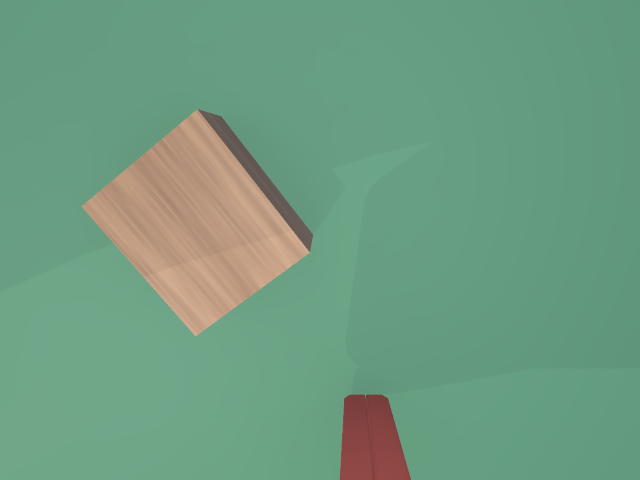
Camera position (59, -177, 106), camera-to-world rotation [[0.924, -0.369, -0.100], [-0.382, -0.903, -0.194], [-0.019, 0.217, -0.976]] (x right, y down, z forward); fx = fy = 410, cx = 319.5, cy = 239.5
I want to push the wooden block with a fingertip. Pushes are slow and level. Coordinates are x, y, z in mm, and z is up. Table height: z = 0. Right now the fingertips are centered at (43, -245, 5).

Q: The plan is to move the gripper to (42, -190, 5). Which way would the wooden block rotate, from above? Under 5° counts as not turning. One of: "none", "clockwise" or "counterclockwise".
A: counterclockwise
